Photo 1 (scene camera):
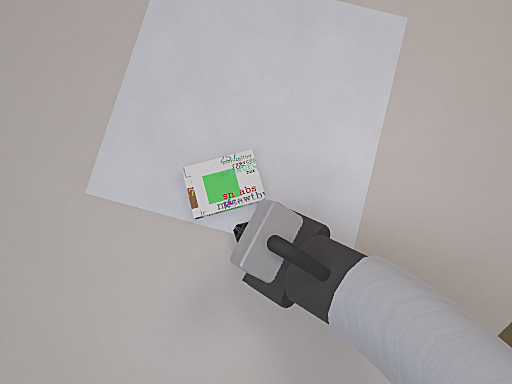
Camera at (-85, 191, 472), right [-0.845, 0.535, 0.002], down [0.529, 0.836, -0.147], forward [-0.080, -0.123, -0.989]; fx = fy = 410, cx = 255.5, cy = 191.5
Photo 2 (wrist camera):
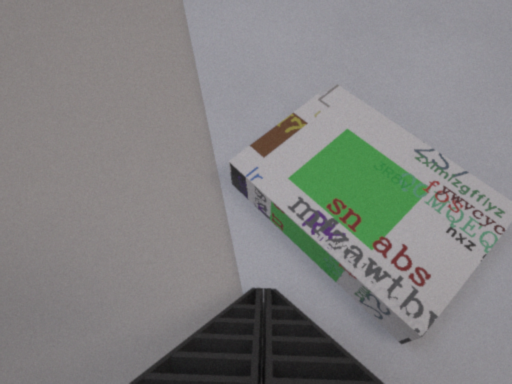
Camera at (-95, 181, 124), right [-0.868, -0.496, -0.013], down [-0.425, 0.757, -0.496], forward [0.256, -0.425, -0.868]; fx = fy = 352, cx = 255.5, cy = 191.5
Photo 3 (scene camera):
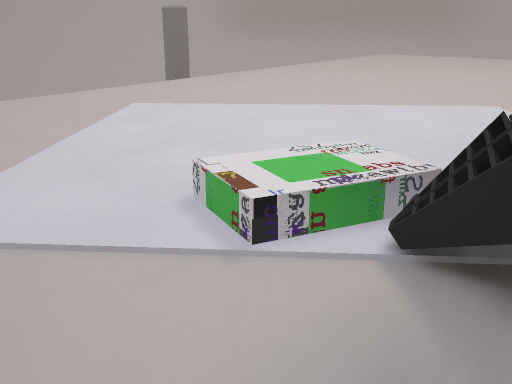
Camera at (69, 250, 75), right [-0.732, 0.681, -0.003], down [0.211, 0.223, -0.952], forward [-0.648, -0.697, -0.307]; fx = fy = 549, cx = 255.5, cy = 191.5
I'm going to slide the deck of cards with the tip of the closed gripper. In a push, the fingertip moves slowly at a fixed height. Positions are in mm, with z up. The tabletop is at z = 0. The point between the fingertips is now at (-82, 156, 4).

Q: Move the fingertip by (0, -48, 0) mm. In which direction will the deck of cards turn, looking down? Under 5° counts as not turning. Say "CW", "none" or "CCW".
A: CW

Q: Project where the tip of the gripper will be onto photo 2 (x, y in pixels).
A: (322, 189)

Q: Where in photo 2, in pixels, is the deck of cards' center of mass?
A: (363, 195)

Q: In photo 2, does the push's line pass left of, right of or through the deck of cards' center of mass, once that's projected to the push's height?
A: Left of it
